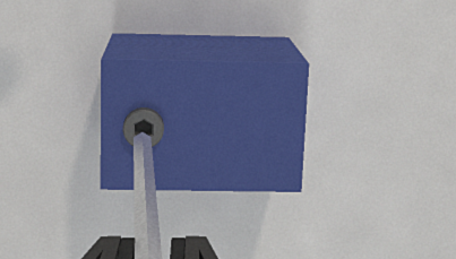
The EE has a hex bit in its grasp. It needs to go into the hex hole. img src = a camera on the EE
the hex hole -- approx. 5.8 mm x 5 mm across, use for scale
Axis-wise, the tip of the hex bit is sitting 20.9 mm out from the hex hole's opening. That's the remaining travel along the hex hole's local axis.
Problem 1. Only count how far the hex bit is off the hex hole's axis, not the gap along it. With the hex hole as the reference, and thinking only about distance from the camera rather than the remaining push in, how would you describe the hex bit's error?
Closer to the camera than the target
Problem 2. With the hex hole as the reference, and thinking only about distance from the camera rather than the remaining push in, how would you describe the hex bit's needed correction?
Further from the camera
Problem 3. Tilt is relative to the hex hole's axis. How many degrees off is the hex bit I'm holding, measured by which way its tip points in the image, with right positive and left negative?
-3°
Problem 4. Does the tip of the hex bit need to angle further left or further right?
Further right
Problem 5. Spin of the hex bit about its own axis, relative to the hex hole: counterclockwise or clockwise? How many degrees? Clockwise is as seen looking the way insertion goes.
Counterclockwise, 2°
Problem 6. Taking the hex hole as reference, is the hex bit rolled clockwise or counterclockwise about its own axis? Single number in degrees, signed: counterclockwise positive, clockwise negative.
2
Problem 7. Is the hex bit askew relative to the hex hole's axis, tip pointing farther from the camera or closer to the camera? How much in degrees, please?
Farther, 4°
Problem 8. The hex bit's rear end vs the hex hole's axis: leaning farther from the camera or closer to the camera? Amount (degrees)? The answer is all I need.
Closer, 4°
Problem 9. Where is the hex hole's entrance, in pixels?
(143, 129)
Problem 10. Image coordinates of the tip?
(142, 141)
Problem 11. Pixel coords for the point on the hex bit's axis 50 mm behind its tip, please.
(146, 222)
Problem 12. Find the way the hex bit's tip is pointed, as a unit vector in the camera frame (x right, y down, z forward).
[-0.10, -0.12, 0.99]
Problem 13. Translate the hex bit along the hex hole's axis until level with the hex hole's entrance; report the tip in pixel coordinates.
(145, 115)
